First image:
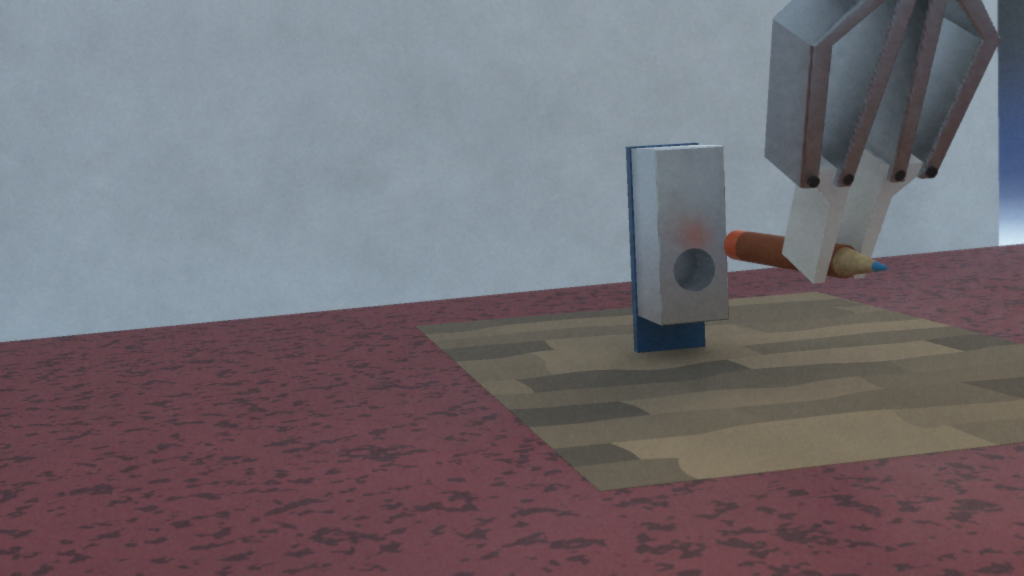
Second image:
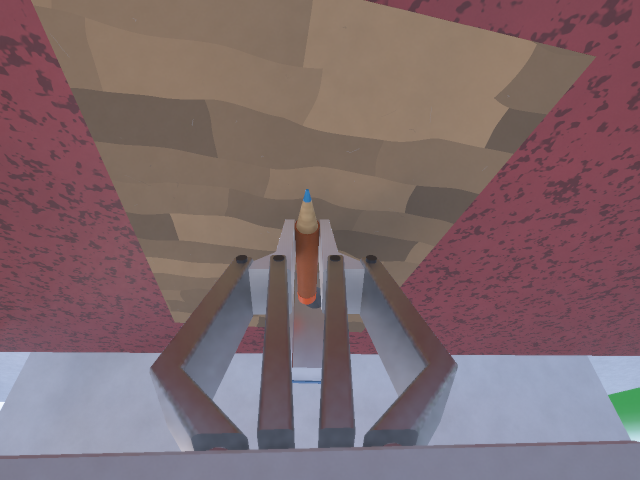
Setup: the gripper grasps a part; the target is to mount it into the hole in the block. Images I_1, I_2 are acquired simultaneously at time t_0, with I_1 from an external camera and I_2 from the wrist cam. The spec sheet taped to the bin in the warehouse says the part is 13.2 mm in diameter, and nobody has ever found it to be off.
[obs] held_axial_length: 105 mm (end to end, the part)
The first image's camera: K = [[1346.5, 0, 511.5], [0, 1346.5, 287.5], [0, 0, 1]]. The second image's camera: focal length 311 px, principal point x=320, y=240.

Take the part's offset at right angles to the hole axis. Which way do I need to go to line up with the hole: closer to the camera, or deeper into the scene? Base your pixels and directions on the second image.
Deeper into the scene.
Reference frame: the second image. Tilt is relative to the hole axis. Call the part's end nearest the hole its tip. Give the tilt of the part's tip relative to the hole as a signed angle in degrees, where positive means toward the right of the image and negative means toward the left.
+10°
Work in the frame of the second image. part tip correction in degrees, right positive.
-10
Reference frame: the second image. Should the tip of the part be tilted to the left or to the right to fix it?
The tip should be tilted to the left.
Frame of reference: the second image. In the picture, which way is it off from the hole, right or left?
left
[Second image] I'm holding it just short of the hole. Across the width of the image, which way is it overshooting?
To the left.
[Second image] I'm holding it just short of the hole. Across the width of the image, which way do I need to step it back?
To the right.
